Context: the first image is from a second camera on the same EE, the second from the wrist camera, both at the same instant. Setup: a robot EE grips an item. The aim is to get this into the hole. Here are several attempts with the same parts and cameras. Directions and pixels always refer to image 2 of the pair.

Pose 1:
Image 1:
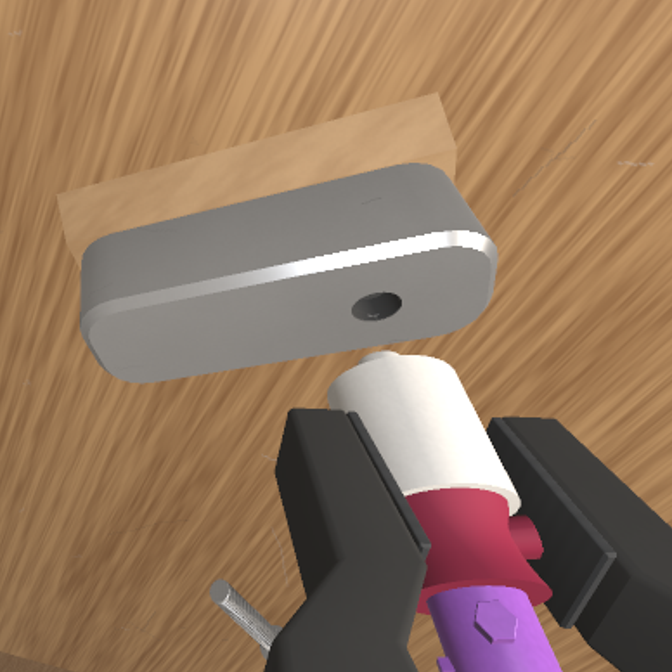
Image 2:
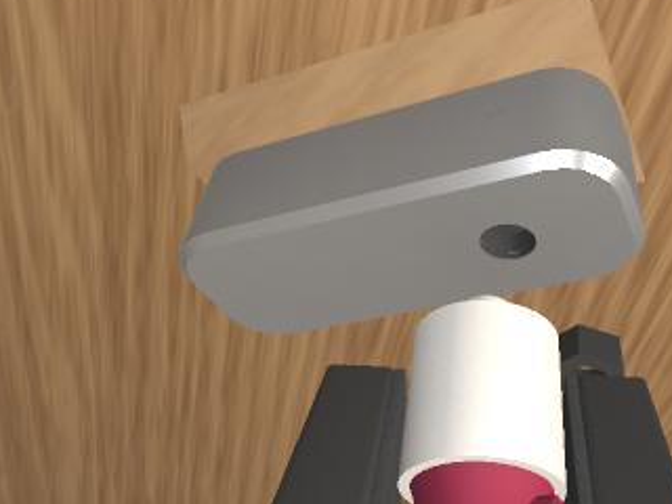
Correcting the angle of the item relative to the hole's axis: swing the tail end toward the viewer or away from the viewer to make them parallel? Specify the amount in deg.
0 degrees
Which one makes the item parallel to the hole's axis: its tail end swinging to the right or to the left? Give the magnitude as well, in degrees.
0 degrees
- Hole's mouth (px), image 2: (507, 242)

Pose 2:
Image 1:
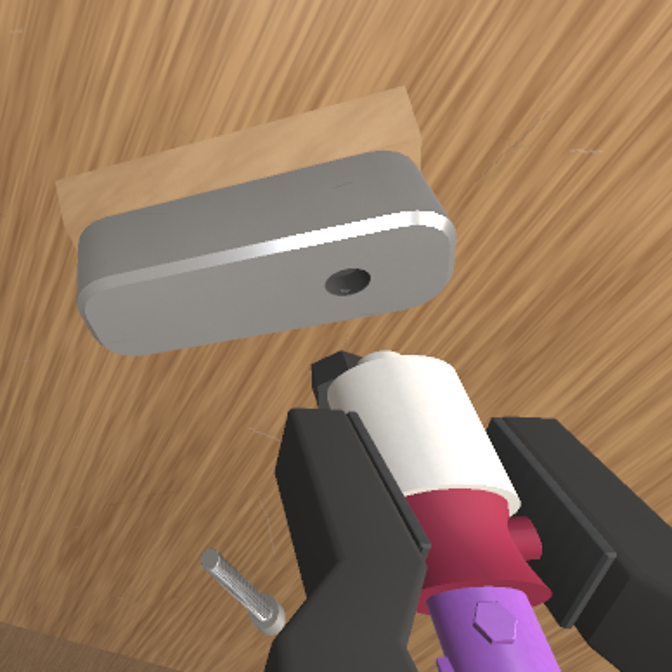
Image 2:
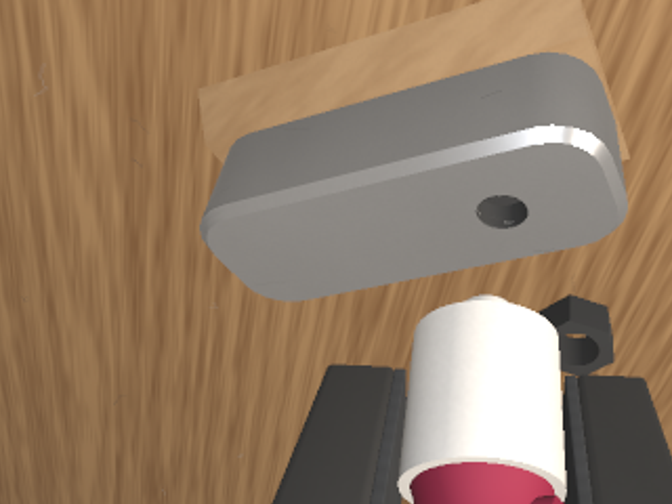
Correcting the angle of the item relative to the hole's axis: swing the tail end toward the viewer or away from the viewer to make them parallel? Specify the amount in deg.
0 degrees
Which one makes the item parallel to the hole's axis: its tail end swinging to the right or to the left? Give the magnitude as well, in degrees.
0 degrees
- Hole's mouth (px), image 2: (502, 212)

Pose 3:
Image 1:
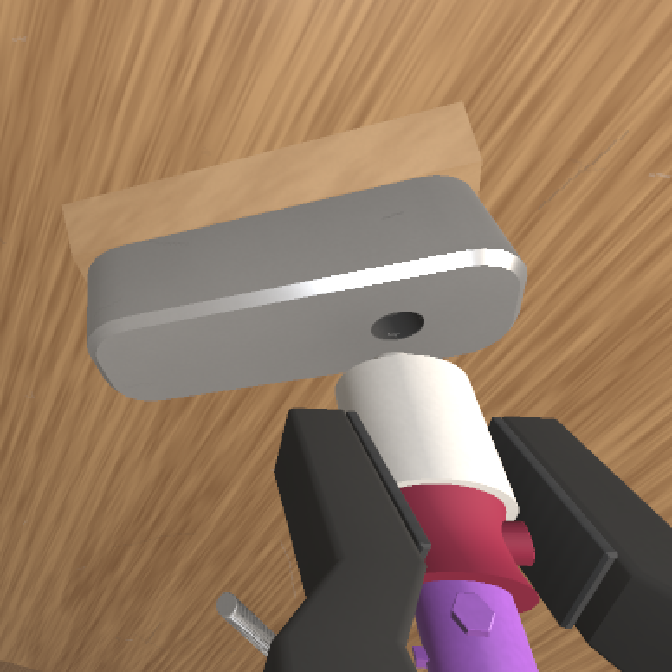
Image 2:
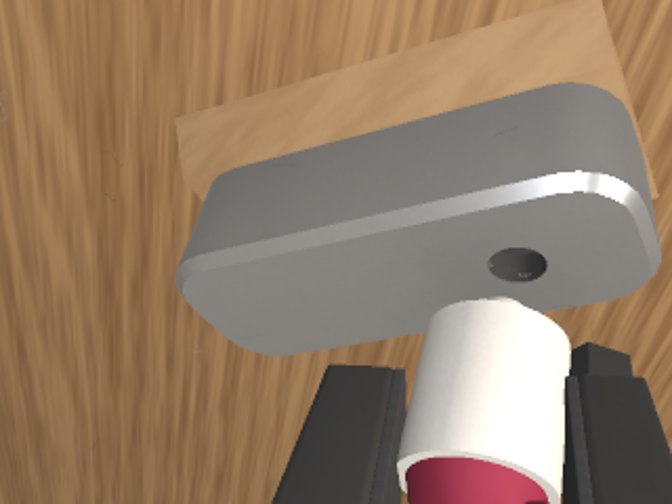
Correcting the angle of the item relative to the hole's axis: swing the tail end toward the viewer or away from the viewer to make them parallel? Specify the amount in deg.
1 degree away
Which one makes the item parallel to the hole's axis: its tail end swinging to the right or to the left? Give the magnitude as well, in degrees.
7 degrees right
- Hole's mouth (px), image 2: (517, 265)

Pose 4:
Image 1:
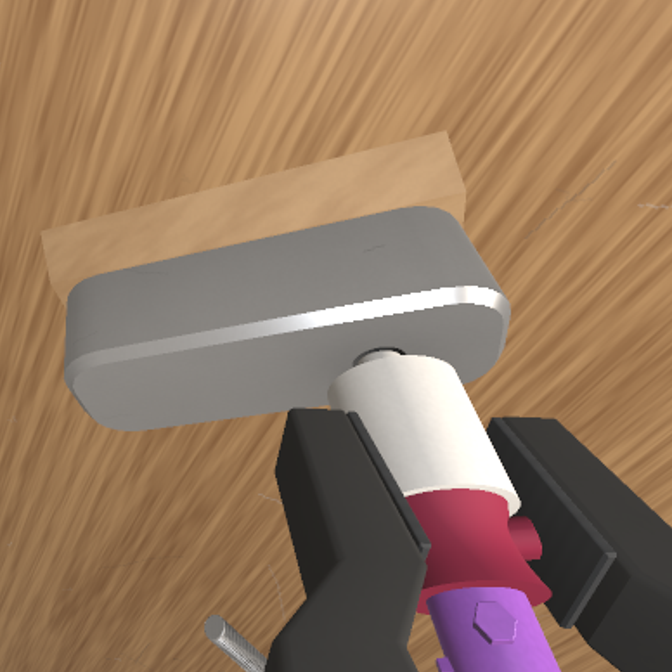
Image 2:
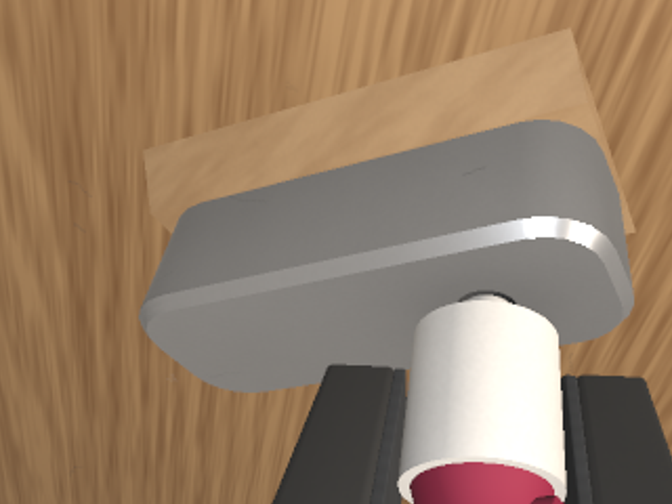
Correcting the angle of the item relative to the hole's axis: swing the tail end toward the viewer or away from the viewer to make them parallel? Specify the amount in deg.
0 degrees
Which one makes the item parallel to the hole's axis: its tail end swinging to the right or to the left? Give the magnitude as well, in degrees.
0 degrees
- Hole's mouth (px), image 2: (486, 307)

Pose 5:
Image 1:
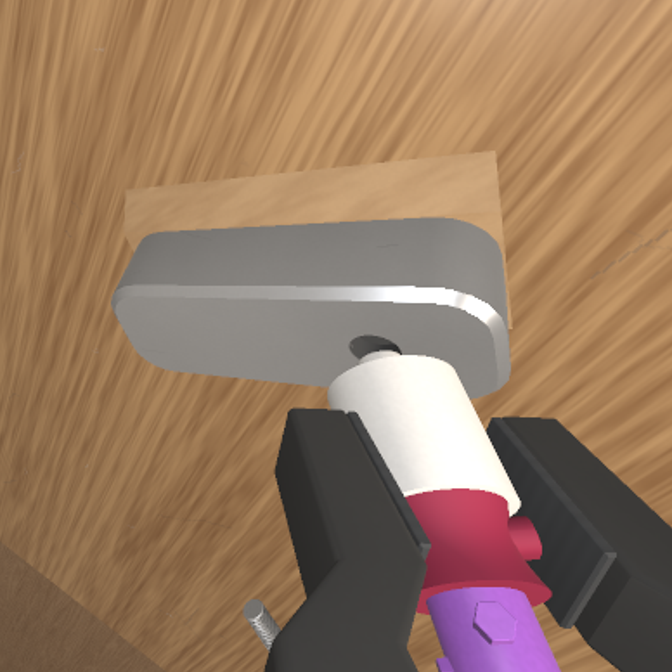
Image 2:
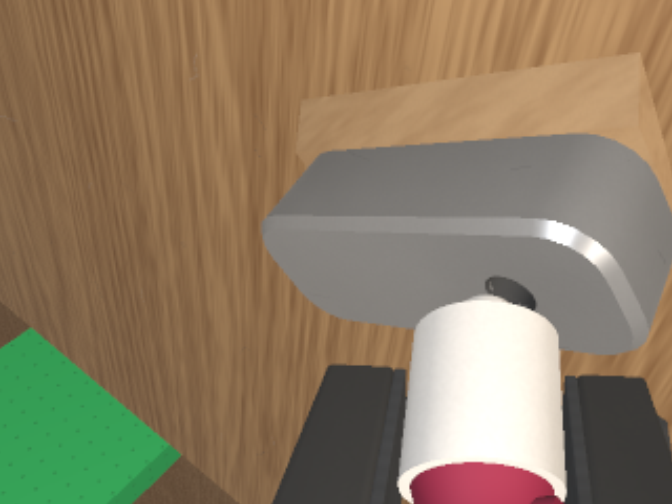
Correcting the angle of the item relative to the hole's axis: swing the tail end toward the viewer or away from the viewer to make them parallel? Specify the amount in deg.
7 degrees away
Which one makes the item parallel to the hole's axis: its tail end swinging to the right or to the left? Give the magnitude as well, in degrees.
22 degrees left
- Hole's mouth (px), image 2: (510, 295)
